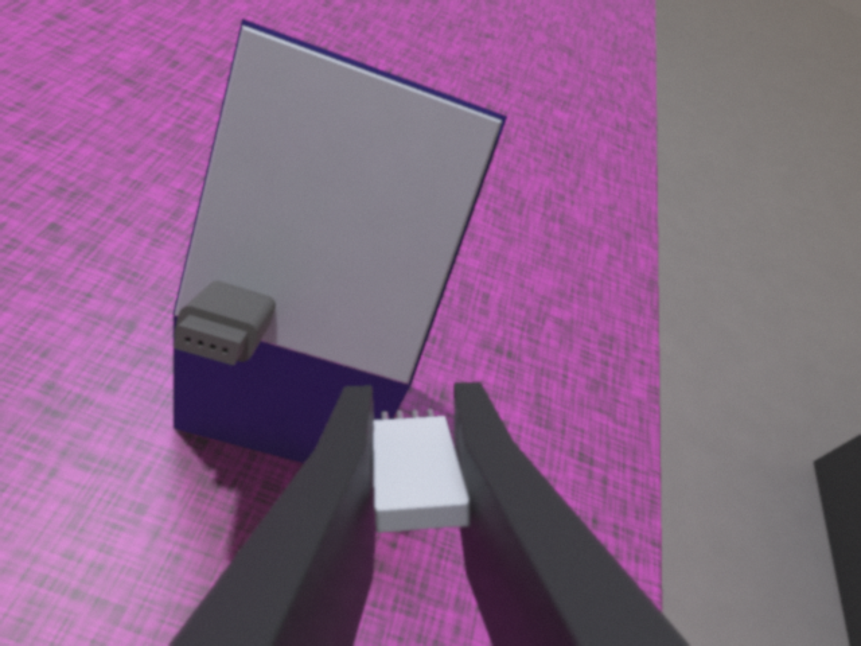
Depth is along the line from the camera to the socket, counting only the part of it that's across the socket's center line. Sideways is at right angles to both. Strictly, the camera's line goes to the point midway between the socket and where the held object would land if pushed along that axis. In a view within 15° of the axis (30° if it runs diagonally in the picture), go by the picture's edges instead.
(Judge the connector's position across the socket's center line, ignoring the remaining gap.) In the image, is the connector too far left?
No
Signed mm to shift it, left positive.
38.4 mm
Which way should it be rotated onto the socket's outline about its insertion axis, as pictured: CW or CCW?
CW
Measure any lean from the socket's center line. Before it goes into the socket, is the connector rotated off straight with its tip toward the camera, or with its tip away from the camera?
It's rotated with its tip away from the camera.
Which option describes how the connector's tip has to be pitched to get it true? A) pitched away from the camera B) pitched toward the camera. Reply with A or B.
B
